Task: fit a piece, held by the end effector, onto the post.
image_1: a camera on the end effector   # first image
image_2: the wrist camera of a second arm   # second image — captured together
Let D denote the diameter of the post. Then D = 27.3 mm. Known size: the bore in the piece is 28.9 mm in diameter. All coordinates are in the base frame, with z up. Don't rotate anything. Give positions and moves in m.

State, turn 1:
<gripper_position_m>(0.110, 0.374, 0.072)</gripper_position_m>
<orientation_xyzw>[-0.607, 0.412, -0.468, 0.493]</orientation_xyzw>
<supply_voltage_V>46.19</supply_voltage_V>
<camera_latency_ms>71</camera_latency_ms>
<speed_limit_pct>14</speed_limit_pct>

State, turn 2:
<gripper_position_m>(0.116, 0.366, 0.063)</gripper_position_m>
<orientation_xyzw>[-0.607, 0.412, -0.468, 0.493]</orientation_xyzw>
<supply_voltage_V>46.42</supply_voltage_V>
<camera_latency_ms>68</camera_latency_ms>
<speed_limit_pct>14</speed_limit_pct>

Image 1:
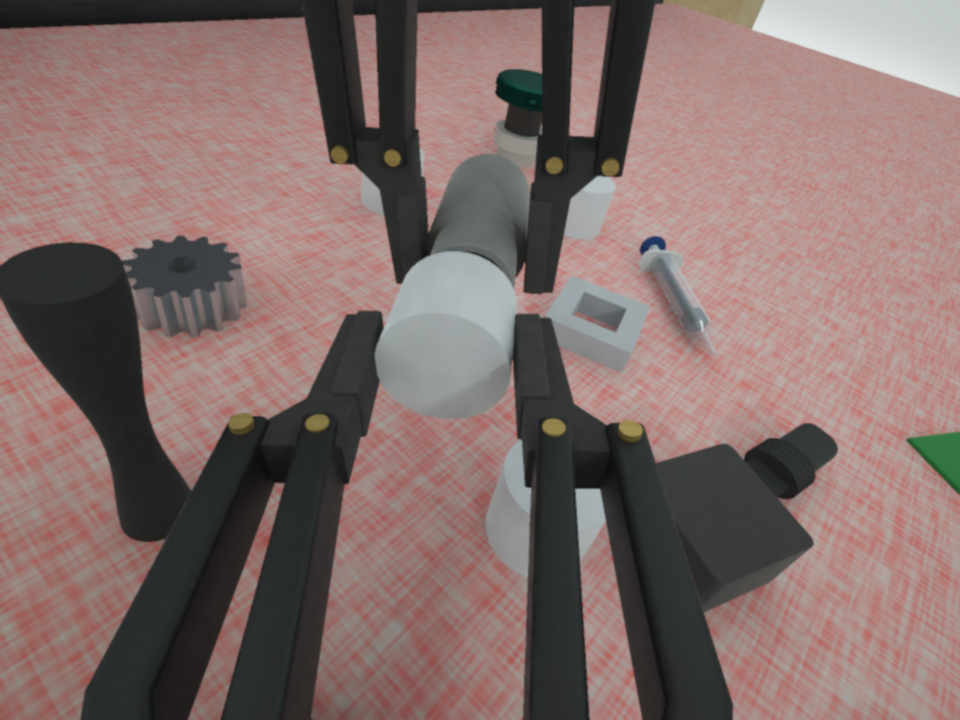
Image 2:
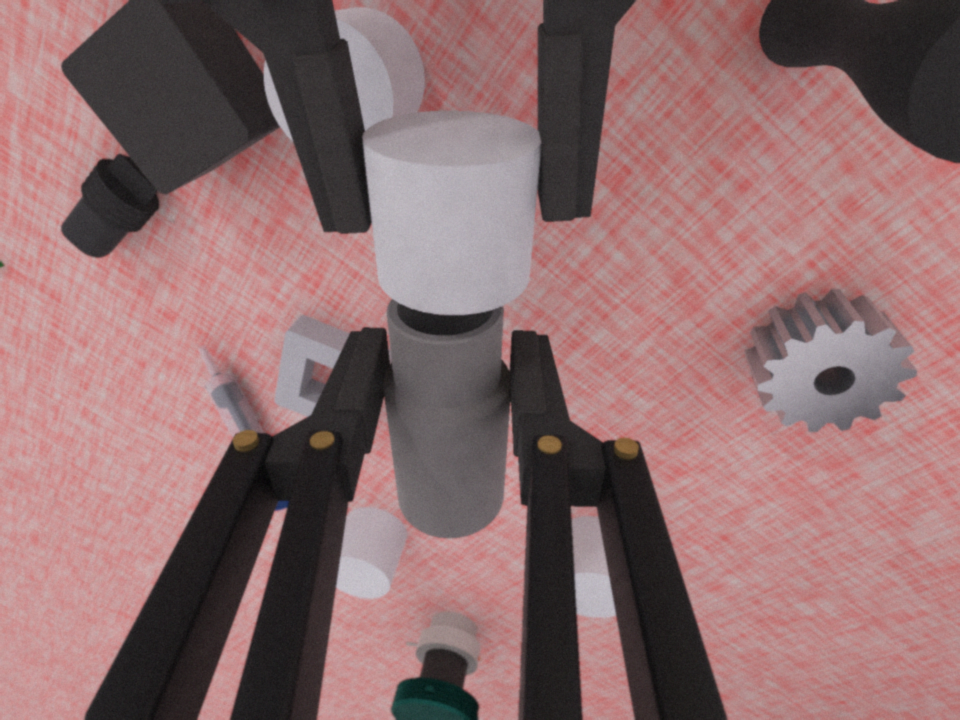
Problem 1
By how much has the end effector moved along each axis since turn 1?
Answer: (0.006, -0.008, -0.009)
